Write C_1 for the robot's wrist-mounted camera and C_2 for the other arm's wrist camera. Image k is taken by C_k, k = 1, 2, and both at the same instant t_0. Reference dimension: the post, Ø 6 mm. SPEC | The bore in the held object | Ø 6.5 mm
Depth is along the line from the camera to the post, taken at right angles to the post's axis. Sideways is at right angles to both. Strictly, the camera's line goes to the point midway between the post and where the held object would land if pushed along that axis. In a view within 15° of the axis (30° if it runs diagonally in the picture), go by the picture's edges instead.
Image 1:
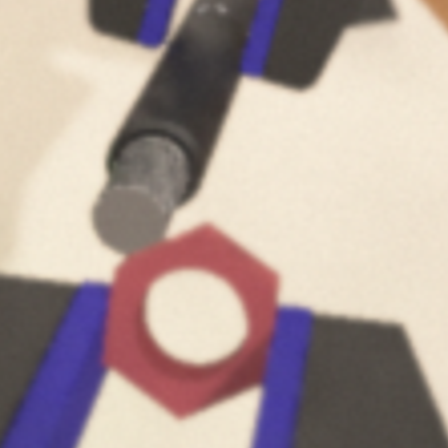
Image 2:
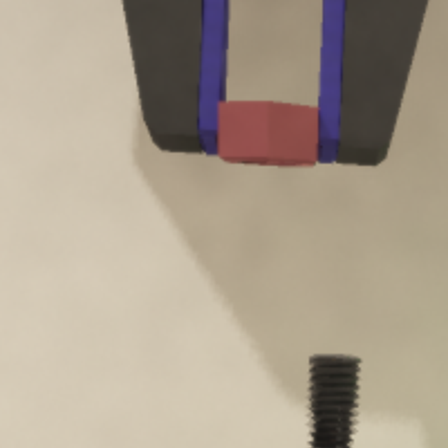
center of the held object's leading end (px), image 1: (199, 309)
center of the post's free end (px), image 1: (128, 222)
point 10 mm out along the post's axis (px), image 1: (100, 282)
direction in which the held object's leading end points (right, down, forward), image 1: [0.05, 0.01, 1.00]
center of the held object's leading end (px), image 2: (268, 163)
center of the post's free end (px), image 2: (335, 357)
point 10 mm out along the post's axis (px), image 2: (339, 263)
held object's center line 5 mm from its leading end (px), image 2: (269, 108)
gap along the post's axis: 19 mm
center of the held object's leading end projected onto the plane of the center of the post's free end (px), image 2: (261, 348)
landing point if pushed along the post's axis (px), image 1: (236, 191)
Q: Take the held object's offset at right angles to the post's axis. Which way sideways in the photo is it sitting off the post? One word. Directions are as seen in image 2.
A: left
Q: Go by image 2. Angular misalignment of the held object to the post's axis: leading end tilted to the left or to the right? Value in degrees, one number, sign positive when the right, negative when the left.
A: 1
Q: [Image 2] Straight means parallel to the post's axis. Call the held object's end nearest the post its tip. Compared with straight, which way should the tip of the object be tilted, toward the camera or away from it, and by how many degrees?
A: Toward the camera, 17°
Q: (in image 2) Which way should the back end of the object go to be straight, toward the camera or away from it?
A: Away from the camera, by 17°.
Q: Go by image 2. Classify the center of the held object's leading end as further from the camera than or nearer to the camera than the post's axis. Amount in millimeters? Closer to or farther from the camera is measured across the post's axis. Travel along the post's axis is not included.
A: 4 mm nearer
